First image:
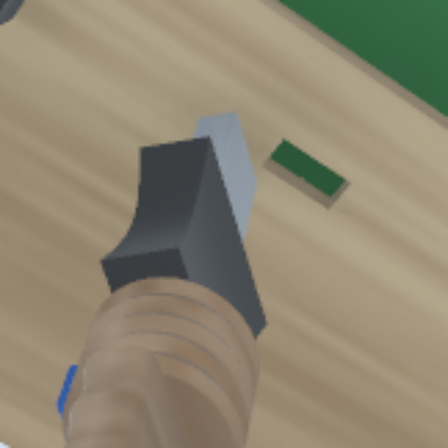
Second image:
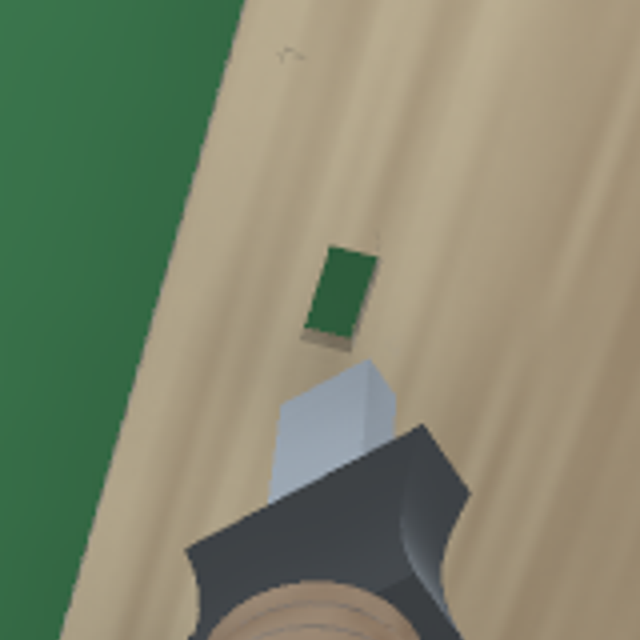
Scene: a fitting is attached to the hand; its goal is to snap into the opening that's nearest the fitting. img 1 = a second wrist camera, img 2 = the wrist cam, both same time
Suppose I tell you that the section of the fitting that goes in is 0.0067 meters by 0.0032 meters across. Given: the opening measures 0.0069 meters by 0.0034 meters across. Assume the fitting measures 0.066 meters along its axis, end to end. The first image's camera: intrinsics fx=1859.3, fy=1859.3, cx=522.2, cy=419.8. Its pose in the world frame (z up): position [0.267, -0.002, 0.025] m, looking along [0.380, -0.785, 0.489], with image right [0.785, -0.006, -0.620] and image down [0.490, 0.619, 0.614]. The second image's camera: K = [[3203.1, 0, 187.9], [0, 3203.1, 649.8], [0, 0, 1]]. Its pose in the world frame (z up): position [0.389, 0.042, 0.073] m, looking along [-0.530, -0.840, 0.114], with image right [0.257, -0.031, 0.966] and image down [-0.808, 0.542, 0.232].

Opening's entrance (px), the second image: (341, 299)
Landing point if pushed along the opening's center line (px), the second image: (338, 396)
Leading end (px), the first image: (228, 148)
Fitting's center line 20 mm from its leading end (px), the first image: (197, 270)
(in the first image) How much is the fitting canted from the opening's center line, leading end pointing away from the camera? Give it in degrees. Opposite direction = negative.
3.3
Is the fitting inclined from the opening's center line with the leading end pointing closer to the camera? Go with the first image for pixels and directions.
No
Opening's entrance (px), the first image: (306, 174)
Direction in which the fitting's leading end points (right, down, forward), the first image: [-0.01, -0.58, 0.82]
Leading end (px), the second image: (338, 398)
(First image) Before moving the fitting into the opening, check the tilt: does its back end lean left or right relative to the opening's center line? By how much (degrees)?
0.1° right
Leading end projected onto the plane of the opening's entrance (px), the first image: (229, 146)
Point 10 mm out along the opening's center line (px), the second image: (342, 374)
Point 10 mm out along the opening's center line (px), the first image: (294, 238)
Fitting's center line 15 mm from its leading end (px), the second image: (326, 518)
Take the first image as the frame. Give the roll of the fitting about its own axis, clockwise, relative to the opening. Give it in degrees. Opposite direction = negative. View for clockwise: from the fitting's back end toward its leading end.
41.6
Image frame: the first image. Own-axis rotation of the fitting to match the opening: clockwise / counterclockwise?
Counterclockwise
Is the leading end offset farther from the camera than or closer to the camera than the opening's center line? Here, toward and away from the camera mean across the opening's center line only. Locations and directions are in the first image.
Closer
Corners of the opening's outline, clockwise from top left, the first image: (283, 138), (351, 183), (328, 209), (261, 166)
